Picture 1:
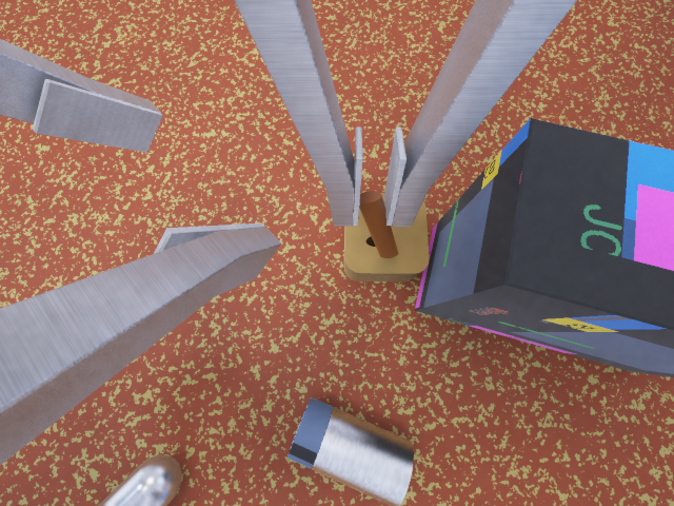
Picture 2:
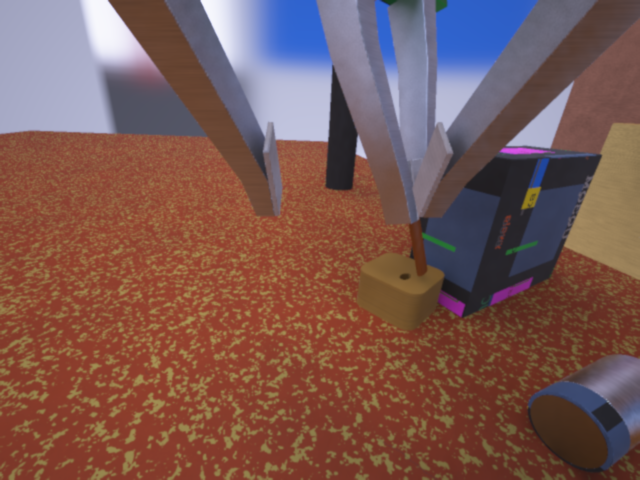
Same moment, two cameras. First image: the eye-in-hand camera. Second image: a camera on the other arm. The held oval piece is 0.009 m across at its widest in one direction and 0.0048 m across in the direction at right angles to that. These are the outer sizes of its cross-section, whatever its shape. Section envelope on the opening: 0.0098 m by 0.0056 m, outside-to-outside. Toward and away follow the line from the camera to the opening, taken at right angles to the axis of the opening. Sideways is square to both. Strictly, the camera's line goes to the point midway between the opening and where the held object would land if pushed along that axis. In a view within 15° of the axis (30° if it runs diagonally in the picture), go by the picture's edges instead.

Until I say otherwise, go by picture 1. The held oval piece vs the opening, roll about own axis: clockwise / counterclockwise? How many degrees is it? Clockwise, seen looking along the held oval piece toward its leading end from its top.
0 deg

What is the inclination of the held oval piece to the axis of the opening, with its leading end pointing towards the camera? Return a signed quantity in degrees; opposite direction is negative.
3

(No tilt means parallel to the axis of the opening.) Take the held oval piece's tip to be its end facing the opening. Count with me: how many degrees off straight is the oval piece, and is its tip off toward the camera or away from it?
3 degrees, toward the camera.

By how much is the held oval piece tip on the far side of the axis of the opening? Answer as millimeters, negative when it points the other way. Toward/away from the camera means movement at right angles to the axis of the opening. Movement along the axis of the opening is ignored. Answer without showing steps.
-4.1

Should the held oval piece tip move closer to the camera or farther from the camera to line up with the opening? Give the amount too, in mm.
farther, 4.1 mm

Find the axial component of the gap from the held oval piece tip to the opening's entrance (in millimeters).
4.4 mm

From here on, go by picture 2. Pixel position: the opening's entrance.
(405, 276)

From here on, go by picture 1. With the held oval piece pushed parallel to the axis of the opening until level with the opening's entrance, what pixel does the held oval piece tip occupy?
(387, 255)

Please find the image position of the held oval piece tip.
(388, 253)

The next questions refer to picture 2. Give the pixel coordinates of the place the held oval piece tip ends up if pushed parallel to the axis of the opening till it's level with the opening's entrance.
(420, 278)

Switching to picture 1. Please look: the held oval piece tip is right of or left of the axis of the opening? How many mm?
right, 7.9 mm

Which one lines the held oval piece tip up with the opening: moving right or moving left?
left

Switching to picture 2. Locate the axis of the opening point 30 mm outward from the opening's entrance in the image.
(414, 229)

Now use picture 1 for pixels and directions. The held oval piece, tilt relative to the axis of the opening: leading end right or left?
right

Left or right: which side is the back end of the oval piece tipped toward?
Left

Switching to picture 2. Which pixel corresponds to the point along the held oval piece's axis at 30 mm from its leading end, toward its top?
(415, 227)

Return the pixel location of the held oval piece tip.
(422, 271)

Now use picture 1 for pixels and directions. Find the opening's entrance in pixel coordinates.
(376, 241)

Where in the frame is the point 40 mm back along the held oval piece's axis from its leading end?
(371, 206)
